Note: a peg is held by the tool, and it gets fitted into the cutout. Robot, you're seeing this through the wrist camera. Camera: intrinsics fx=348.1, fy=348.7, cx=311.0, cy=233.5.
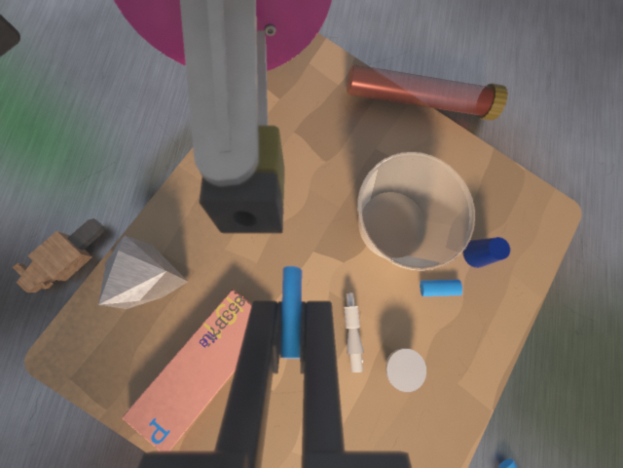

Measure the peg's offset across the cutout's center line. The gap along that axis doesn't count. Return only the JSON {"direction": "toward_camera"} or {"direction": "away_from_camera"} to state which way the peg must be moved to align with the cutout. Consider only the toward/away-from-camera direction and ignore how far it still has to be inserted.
{"direction": "toward_camera"}
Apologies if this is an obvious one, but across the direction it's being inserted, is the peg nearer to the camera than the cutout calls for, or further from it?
further
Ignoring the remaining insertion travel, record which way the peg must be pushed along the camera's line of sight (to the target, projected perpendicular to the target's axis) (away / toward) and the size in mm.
Toward, 21.7 mm
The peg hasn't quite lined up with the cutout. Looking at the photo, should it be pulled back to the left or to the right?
It should be pulled back to the left.
